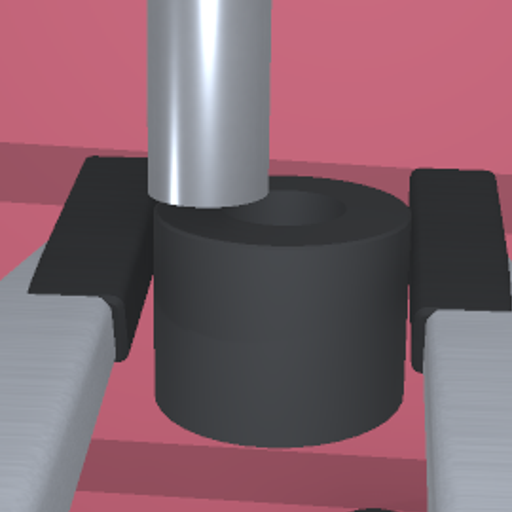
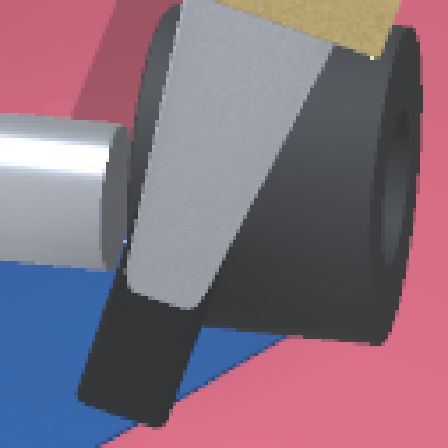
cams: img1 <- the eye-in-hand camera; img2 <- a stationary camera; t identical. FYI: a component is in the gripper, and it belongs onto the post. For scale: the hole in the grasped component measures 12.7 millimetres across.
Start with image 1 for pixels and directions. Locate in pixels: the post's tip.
(208, 190)
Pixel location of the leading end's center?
(283, 207)
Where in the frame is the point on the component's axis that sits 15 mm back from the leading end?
(281, 346)
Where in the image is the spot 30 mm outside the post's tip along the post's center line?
(206, 468)
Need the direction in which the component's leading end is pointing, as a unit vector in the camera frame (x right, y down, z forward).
[0.03, -0.98, -0.21]
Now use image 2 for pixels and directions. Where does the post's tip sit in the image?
(116, 197)
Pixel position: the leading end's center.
(160, 163)
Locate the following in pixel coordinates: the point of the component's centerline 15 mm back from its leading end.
(340, 181)
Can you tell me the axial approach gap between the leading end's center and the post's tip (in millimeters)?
2 mm
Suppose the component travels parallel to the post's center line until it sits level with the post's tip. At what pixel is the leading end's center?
(137, 160)
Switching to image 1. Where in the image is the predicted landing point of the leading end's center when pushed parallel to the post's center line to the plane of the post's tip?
(284, 188)
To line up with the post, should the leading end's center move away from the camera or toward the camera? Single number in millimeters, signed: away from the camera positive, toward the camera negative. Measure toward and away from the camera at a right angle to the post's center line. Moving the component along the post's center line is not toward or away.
-1
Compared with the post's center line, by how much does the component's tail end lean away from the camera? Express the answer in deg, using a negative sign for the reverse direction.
0
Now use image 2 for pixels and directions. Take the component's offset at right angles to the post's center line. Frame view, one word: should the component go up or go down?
down
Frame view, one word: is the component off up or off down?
up
